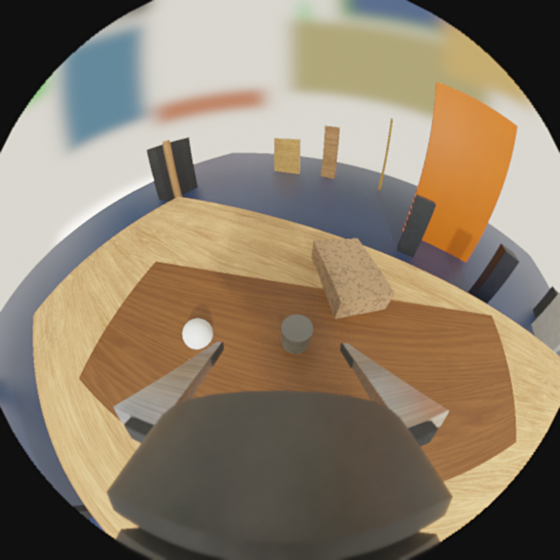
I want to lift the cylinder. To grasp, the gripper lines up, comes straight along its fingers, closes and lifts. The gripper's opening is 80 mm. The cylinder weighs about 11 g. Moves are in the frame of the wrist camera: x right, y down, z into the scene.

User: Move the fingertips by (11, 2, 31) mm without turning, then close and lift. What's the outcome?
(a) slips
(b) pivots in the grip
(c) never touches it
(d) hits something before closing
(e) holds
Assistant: e

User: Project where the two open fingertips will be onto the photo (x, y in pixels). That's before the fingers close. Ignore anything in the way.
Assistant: (247, 336) and (341, 335)
